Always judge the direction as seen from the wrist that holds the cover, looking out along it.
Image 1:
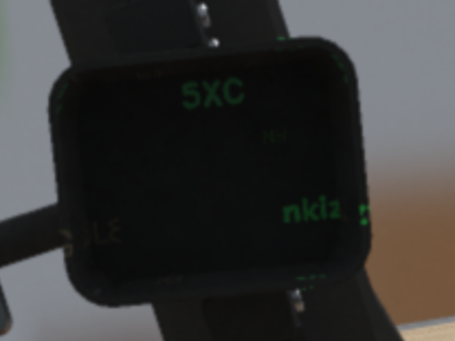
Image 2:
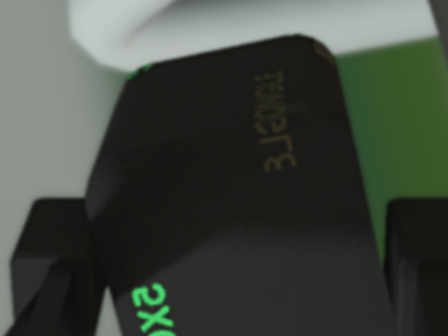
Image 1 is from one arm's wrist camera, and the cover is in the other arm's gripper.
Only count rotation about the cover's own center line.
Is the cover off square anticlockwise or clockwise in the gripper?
anticlockwise
